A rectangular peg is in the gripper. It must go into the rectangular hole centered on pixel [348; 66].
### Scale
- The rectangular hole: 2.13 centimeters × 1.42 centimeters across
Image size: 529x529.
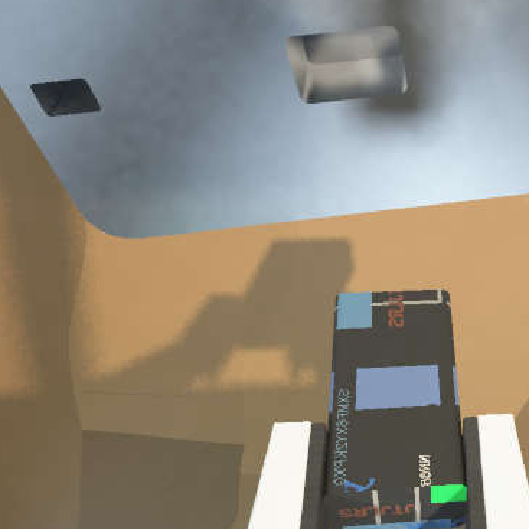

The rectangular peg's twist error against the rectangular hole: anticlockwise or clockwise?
The twist error is clockwise.
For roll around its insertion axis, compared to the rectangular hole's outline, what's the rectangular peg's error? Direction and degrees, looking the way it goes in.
Clockwise 7°
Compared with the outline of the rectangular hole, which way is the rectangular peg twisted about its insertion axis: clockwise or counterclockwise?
It's twisted clockwise.
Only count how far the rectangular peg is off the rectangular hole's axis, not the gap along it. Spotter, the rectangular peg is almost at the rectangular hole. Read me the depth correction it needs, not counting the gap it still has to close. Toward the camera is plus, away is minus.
+31 mm
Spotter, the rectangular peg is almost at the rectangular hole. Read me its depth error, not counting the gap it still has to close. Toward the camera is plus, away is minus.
-31 mm
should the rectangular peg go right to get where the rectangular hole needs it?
no
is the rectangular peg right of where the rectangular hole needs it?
yes
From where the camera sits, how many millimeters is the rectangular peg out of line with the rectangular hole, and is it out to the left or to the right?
11 mm, to the right
